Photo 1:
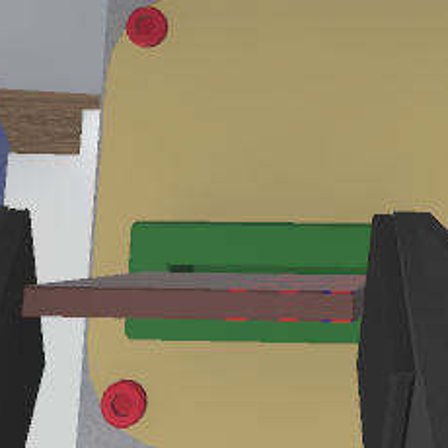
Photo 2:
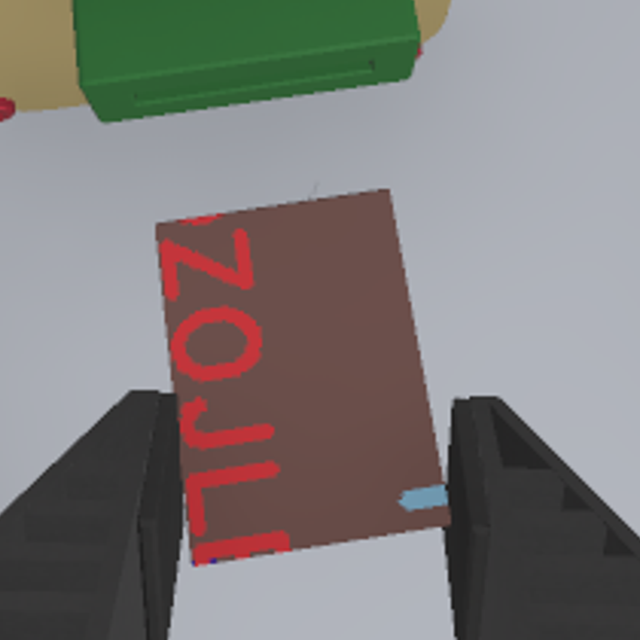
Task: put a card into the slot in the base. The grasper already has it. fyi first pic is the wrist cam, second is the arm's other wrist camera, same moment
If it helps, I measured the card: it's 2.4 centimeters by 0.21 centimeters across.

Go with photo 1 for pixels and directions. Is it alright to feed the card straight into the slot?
Yes. It's lined up and straight, so slide it straight in.
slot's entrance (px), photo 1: (278, 281)
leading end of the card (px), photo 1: (258, 284)
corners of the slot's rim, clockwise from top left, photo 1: (169, 264), (389, 268), (389, 299), (168, 295)
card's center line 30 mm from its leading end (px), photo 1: (192, 302)
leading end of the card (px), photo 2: (272, 207)
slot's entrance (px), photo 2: (253, 83)
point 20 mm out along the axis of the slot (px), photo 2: (280, 270)
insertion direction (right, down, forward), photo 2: [-0.14, -0.92, 0.36]
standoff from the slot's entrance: 13 mm
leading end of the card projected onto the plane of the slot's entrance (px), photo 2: (255, 84)
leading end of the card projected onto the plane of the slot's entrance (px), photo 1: (277, 279)
